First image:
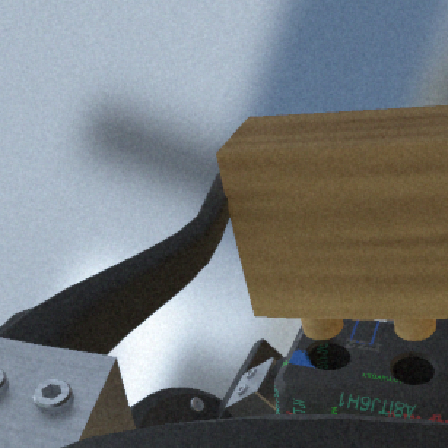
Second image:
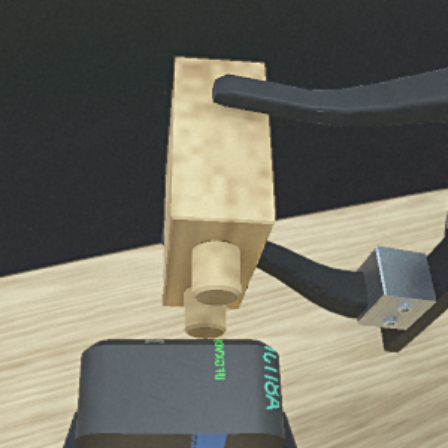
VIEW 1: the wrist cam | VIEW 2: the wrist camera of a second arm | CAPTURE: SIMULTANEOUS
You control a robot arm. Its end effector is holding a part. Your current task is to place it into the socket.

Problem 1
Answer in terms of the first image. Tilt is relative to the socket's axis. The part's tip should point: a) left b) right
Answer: a

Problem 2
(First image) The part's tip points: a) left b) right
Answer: b

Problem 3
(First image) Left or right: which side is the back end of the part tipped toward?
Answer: Left

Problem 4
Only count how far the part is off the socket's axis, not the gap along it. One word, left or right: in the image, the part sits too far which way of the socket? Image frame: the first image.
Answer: left

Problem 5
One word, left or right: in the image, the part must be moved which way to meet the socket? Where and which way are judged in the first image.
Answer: right

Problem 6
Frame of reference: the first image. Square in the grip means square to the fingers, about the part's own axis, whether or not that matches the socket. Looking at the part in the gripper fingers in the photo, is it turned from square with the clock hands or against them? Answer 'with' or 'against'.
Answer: with

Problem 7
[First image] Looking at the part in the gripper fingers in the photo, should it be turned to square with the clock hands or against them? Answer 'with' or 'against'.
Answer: against

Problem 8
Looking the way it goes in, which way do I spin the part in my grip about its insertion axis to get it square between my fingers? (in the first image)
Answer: Counterclockwise

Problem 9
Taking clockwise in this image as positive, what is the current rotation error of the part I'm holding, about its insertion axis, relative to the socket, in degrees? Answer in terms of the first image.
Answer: -4°

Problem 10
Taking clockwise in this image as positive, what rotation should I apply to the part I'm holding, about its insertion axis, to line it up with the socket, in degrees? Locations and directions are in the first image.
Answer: +4°

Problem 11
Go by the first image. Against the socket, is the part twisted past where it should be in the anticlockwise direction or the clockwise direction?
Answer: anticlockwise

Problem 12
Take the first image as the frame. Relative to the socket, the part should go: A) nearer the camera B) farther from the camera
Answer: B

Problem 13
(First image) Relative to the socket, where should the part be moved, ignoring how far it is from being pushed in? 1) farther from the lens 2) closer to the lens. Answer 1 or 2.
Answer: 1
